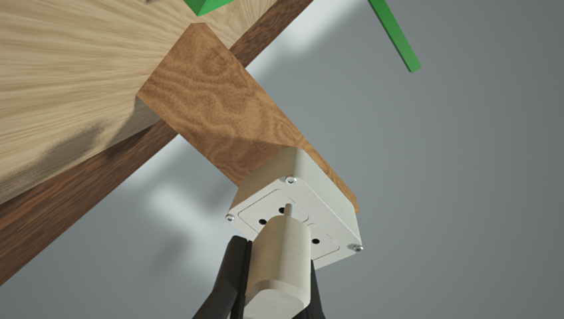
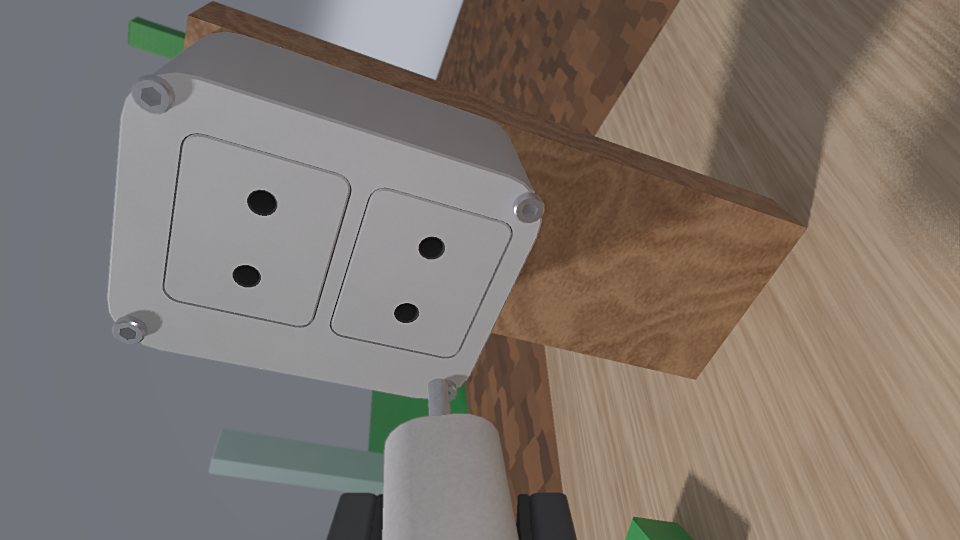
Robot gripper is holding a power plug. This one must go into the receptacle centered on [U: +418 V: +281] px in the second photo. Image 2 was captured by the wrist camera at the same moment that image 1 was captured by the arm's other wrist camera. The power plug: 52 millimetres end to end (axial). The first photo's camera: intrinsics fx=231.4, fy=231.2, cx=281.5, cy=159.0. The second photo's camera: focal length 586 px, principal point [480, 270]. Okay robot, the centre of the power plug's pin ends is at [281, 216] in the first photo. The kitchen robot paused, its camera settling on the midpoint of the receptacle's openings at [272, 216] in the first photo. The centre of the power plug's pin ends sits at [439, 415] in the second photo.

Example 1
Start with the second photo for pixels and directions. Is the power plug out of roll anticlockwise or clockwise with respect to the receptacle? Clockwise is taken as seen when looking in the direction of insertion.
anticlockwise

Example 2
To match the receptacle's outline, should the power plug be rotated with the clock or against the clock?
with

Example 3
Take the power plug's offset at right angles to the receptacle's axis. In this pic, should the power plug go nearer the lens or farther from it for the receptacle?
Nearer

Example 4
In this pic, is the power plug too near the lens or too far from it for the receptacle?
Too far

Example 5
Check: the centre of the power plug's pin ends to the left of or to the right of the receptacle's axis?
right

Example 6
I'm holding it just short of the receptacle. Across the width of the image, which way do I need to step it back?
To the left.
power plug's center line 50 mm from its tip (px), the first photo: [266, 309]
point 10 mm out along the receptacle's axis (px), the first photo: [270, 227]
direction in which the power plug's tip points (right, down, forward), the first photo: [0.11, -0.51, 0.85]
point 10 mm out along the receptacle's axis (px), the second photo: [420, 307]
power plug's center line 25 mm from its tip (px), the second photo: [447, 513]
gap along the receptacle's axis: 20 mm
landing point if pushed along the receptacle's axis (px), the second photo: [434, 355]
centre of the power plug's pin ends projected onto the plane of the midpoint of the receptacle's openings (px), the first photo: [284, 193]

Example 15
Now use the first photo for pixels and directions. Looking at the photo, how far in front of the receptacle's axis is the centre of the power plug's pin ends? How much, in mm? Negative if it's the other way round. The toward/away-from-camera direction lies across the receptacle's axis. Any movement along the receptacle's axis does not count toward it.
22

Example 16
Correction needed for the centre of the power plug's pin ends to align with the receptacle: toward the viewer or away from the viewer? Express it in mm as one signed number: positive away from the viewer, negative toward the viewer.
22
